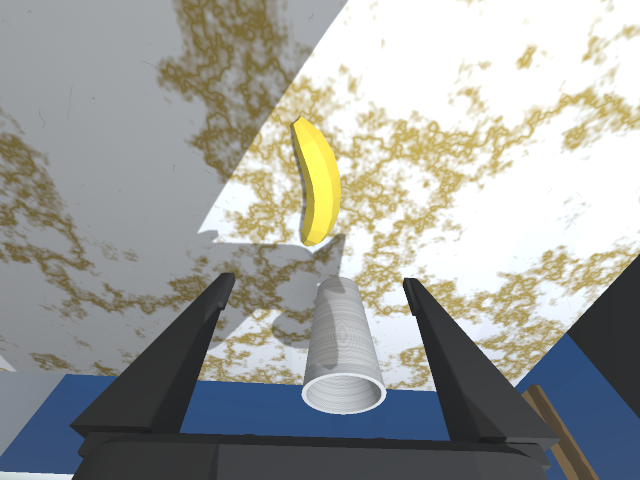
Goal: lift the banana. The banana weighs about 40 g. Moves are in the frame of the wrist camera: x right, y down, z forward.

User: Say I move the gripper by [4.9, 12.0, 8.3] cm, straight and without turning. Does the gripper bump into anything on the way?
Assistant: Yes
